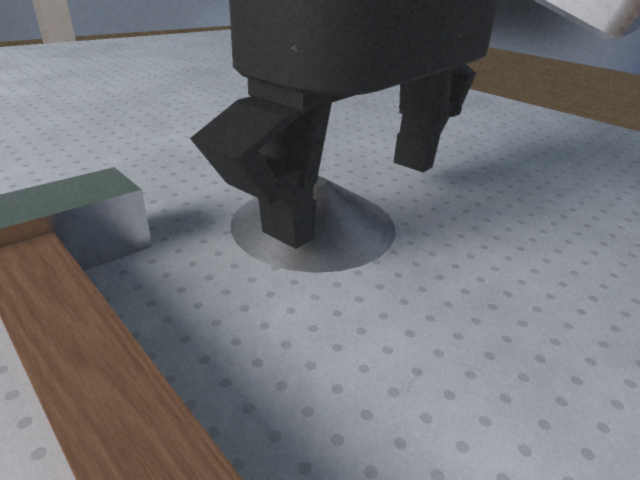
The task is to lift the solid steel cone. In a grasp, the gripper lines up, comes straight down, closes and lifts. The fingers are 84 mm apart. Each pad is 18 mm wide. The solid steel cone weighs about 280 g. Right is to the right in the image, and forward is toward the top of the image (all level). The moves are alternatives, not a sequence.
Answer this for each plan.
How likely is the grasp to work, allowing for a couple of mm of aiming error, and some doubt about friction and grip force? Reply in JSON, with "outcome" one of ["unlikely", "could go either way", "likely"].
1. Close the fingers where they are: {"outcome": "unlikely"}
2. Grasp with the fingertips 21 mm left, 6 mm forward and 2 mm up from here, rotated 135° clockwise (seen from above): {"outcome": "unlikely"}
